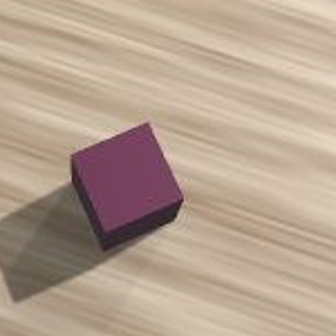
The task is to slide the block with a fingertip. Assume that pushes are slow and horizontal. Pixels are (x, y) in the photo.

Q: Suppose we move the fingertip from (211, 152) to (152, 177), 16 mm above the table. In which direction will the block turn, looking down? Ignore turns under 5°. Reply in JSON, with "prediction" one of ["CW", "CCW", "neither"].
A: {"prediction": "neither"}
